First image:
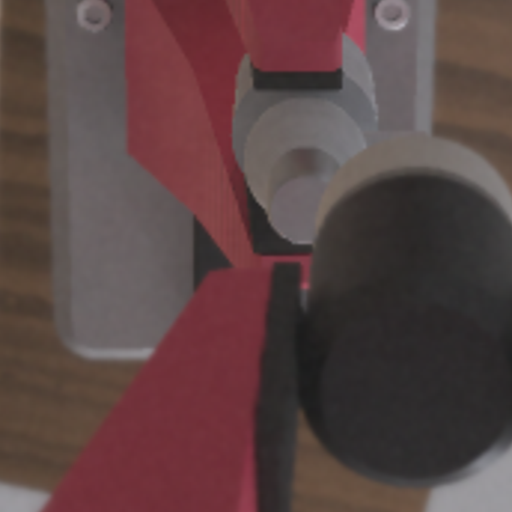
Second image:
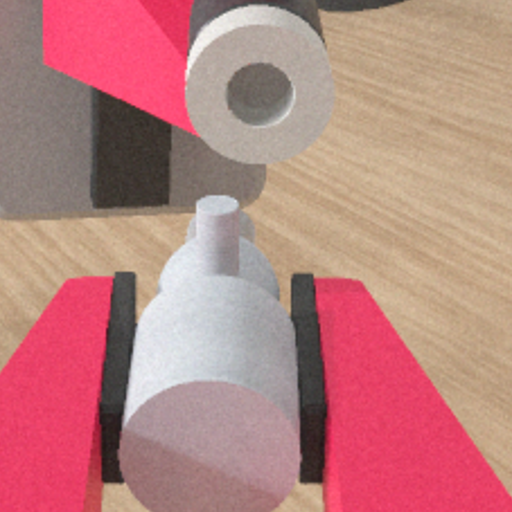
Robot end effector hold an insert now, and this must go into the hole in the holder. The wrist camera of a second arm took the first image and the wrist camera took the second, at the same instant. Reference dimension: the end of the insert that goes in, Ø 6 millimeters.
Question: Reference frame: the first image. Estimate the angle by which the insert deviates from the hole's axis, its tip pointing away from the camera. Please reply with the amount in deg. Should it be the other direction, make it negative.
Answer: -2

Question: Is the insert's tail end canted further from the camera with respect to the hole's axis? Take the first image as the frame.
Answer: Yes

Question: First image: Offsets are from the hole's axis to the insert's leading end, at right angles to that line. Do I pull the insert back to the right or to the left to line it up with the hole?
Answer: right

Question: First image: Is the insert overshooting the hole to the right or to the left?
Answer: left

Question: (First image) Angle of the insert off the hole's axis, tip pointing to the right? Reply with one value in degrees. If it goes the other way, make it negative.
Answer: 3

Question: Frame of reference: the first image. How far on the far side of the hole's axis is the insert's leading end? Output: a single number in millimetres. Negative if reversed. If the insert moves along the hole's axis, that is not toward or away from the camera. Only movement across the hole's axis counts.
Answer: 3.9
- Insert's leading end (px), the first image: (306,210)
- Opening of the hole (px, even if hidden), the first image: (416,230)
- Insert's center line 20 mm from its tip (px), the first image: (305,127)
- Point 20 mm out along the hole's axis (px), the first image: (416,132)
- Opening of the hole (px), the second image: (260,95)
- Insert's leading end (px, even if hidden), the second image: (221,231)
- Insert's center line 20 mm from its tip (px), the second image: (214,360)
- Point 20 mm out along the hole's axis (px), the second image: (266,181)
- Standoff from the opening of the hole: 12.0 mm
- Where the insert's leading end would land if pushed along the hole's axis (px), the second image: (221,176)
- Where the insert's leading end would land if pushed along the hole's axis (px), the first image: (297,275)

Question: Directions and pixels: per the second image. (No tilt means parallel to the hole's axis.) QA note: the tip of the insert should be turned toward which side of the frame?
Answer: Left

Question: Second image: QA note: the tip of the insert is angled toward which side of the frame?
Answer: Right
